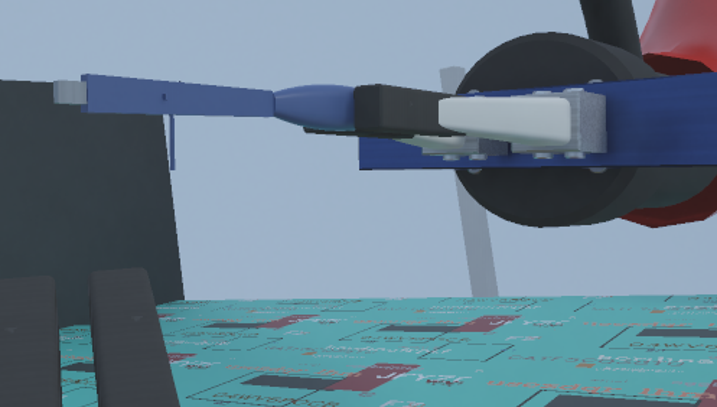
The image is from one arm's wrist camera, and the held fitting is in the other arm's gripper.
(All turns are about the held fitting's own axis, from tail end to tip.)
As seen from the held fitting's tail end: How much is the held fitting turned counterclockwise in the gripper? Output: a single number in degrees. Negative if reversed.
0
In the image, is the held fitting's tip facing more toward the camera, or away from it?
toward
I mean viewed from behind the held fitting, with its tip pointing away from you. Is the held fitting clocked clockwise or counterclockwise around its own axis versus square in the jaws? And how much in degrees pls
0 degrees
